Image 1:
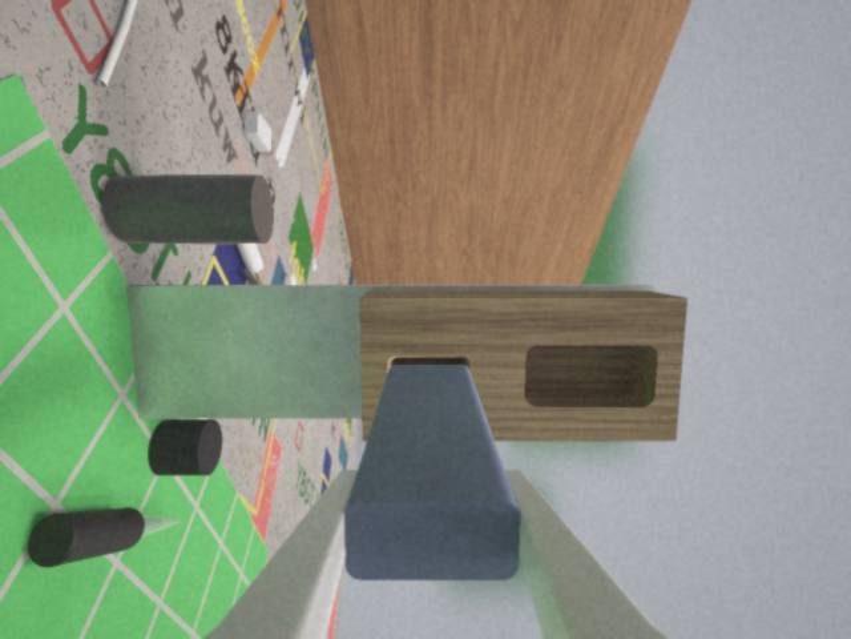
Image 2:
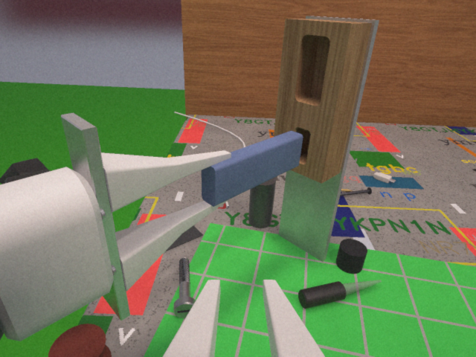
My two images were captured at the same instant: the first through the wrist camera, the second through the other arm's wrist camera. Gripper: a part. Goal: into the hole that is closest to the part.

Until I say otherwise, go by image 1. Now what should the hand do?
It's lined up and straight, so slide it straight in.
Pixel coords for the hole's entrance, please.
(428, 376)
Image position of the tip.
(429, 383)
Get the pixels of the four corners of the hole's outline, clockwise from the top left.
(389, 358), (467, 358), (467, 394), (390, 394)
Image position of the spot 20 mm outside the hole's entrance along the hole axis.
(429, 392)
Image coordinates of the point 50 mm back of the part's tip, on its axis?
(430, 440)
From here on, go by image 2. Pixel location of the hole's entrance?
(300, 146)
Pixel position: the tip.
(294, 148)
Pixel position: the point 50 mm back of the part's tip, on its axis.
(252, 166)
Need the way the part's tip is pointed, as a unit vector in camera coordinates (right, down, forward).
[0.71, -0.31, 0.63]
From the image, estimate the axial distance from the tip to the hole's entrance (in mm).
9 mm
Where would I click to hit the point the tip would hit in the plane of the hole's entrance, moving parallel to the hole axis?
(300, 146)
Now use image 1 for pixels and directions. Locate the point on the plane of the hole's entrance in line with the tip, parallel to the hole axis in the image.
(428, 376)
